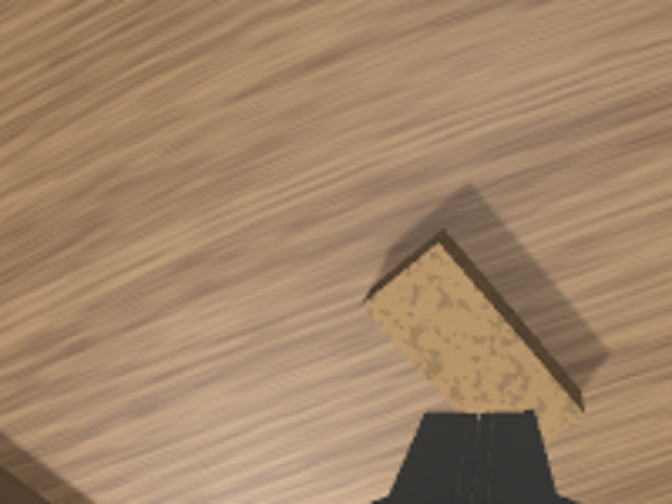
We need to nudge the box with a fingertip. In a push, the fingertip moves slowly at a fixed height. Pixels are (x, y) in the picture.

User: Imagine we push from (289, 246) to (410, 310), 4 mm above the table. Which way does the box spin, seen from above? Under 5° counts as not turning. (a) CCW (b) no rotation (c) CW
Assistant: b
